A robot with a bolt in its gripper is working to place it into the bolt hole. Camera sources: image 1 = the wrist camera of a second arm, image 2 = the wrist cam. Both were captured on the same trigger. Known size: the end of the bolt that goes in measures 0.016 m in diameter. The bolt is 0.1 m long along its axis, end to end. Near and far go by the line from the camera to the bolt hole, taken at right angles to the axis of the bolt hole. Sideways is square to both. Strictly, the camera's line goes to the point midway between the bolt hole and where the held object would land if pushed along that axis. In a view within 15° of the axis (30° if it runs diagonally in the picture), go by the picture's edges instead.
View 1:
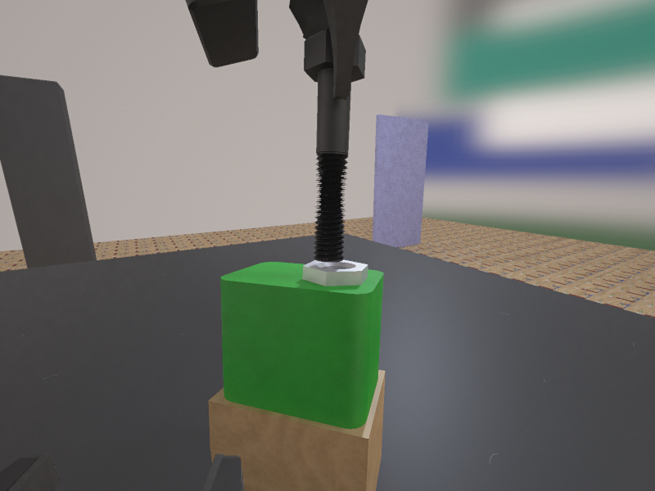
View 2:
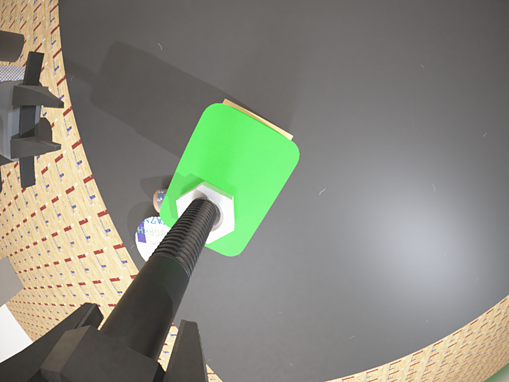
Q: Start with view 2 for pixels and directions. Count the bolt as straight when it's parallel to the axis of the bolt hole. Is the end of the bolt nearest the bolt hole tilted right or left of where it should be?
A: right
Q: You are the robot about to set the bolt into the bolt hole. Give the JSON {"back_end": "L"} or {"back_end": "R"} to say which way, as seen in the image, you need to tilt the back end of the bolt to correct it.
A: {"back_end": "R"}
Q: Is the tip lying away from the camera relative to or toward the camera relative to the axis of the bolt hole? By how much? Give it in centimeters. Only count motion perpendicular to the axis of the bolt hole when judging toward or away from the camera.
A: Toward, 0.35 cm
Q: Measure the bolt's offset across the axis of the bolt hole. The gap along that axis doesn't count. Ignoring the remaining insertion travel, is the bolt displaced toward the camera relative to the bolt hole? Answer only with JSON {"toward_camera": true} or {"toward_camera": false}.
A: {"toward_camera": true}
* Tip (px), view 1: (328, 259)
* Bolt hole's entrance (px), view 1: (336, 265)
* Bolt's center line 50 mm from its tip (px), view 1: (332, 157)
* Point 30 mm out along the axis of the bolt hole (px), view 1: (338, 206)
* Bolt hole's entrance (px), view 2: (204, 215)
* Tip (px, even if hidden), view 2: (203, 211)
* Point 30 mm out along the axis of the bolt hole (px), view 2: (191, 245)
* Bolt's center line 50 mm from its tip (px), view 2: (168, 271)
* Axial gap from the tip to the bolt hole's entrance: 0.32 cm
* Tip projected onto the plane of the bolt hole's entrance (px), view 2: (204, 208)
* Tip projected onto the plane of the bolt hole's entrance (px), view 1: (328, 265)
